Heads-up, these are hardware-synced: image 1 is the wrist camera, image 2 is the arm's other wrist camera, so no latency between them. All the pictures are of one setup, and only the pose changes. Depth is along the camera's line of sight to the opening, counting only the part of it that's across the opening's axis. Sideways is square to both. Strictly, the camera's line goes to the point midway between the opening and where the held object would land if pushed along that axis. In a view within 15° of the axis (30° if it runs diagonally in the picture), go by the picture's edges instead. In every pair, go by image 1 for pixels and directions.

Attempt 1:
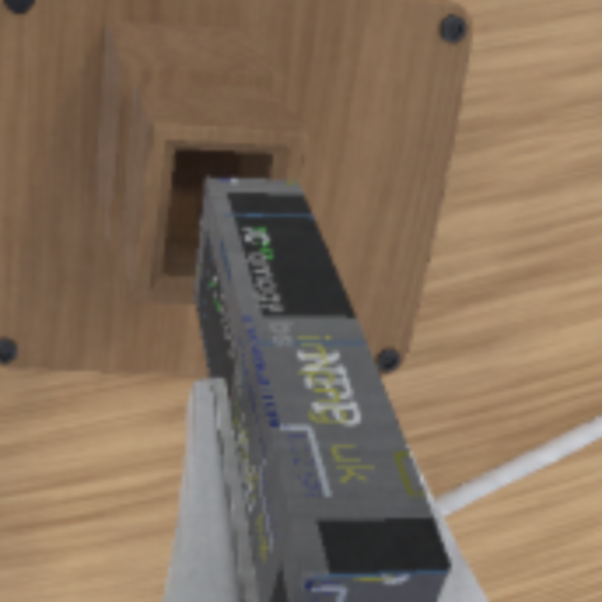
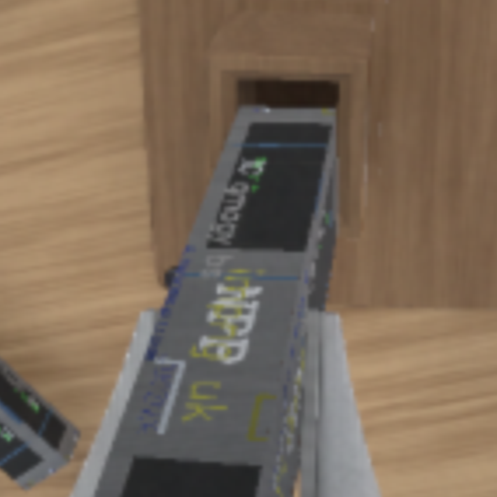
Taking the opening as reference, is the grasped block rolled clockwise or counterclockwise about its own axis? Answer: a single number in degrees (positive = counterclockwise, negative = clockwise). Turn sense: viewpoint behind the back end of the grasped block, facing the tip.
1.8

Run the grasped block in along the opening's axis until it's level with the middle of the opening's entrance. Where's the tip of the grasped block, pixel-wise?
(231, 209)

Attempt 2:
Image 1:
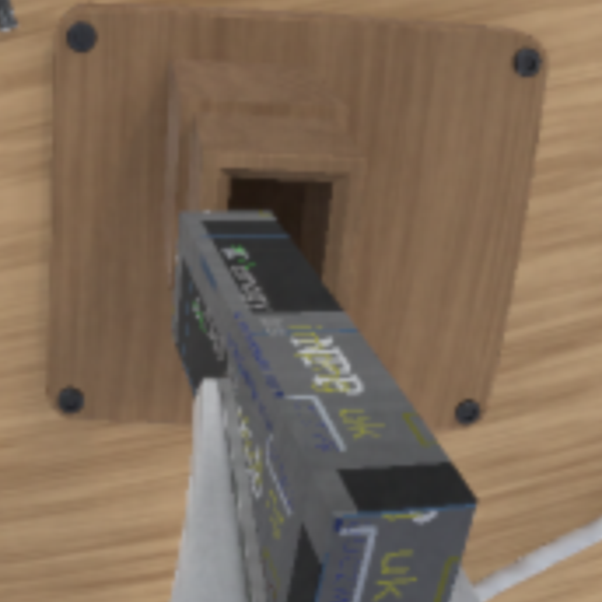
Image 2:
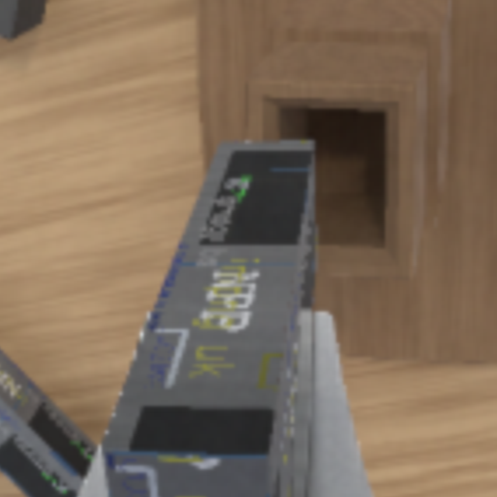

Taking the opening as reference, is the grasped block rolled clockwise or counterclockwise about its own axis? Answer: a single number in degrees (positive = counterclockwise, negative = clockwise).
0.0

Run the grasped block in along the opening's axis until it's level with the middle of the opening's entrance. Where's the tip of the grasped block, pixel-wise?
(218, 267)
